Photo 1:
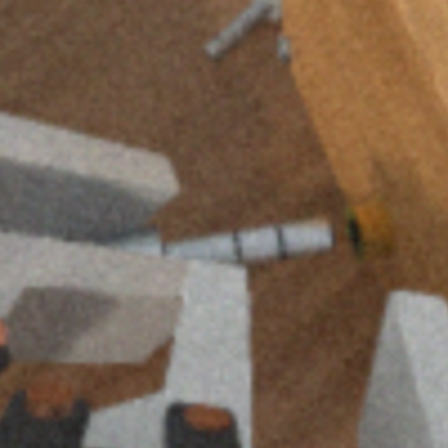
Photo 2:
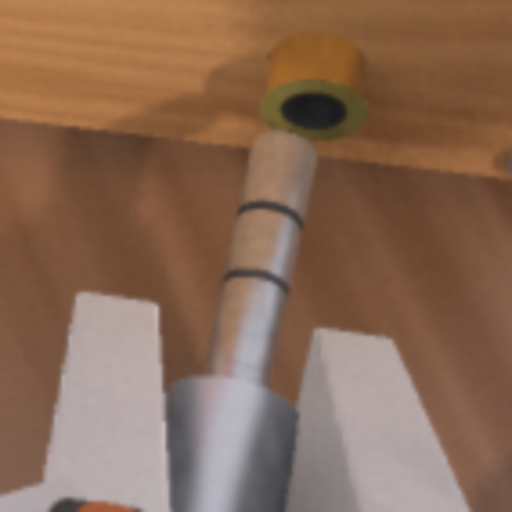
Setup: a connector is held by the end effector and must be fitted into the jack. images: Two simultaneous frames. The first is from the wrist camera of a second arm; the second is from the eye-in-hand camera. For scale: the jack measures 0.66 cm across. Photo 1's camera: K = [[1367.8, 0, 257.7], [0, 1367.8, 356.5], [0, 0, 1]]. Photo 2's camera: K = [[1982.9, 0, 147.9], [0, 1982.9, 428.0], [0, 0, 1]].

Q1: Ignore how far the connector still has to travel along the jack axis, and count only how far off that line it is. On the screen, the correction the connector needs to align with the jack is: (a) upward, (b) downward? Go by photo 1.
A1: (b) downward

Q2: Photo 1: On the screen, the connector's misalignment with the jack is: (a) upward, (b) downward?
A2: (a) upward

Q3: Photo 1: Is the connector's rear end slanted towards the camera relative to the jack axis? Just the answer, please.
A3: No

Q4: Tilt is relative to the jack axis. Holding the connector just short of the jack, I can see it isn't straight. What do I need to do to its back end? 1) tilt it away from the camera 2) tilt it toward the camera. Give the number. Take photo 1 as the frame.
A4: 2

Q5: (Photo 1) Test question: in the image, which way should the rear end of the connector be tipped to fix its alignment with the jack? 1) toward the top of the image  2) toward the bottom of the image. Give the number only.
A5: 2

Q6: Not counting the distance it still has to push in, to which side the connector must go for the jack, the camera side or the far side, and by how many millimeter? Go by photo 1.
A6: To the camera side, 2.5 mm.
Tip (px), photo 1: (332, 234)
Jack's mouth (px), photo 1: (354, 235)
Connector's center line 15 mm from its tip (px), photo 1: (248, 248)
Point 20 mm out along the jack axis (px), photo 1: (243, 265)
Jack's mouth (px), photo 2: (313, 110)
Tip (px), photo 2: (286, 142)
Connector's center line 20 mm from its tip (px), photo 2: (249, 317)
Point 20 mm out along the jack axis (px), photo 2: (301, 290)
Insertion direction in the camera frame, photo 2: [0.09, -0.90, 0.42]
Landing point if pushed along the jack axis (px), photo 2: (288, 116)
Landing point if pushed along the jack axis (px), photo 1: (349, 229)

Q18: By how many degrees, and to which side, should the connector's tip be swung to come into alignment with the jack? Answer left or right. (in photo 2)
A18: 6 degrees, left

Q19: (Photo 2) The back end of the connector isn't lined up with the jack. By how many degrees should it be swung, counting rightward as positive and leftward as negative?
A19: +6°

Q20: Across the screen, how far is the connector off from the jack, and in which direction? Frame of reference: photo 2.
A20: 2.4 mm to the left
